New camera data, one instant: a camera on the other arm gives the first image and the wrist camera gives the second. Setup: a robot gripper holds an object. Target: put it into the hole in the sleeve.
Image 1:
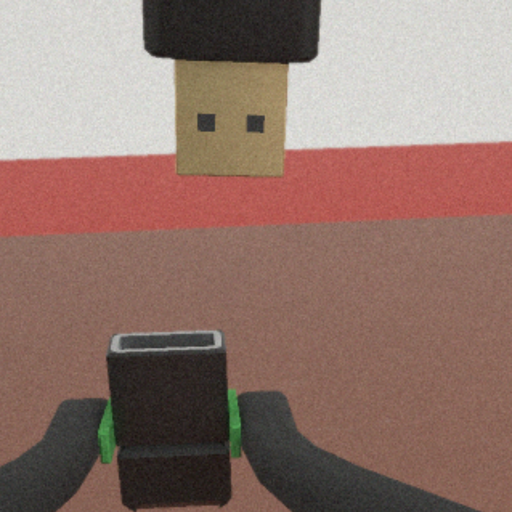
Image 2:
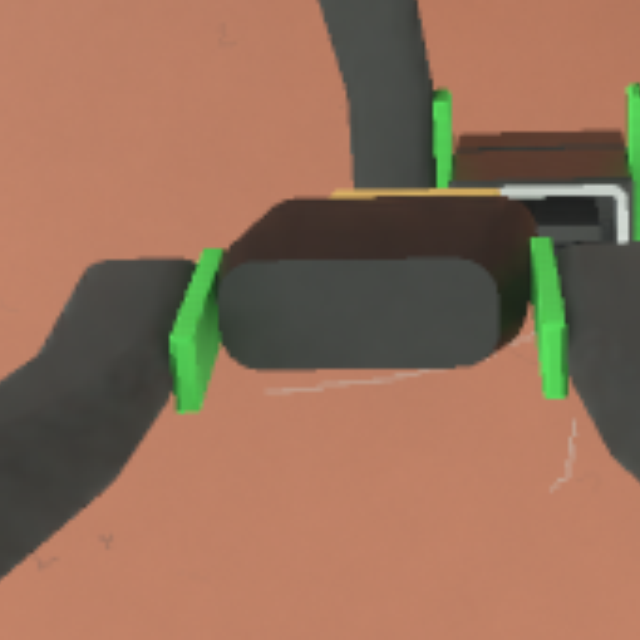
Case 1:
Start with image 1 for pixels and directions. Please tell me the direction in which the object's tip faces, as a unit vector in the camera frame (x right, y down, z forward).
[-0.04, 0.85, 0.53]
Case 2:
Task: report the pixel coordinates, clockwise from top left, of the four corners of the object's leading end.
(176, 166), (280, 168), (283, 178), (175, 175)
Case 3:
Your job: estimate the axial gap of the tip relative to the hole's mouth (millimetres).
22
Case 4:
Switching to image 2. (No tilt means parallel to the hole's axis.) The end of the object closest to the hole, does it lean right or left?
It leans right.
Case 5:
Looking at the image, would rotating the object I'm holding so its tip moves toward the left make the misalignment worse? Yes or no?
No
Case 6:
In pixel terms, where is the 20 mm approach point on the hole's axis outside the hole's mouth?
(542, 286)
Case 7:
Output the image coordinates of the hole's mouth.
(542, 226)
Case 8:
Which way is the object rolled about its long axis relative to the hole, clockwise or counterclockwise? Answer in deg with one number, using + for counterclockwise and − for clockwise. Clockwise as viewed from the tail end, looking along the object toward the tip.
0
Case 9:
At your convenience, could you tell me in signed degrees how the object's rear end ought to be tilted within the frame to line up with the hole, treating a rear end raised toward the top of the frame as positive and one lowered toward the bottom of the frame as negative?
-3°
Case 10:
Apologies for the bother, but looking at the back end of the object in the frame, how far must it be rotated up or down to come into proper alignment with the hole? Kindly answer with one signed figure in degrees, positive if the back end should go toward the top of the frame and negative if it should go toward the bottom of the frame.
-3°
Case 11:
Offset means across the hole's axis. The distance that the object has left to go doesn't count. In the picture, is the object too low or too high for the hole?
It's too high in the picture.
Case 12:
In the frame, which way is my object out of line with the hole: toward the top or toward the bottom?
top
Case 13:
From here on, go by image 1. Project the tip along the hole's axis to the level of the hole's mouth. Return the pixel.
(235, 354)
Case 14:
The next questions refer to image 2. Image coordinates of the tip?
(418, 220)
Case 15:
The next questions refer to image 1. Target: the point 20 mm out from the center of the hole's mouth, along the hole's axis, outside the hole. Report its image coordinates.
(155, 182)
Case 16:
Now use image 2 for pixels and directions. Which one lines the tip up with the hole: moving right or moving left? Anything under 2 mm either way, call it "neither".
right
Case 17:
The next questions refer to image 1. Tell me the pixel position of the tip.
(229, 172)
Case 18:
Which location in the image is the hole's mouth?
(166, 341)
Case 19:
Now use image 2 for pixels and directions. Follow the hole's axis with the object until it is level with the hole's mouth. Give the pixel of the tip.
(433, 161)
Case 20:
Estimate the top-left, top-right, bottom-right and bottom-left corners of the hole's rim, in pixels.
(465, 198), (616, 194), (617, 253), (467, 257)
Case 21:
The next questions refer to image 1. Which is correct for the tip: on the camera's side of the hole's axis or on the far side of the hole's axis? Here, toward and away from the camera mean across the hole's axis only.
camera's side
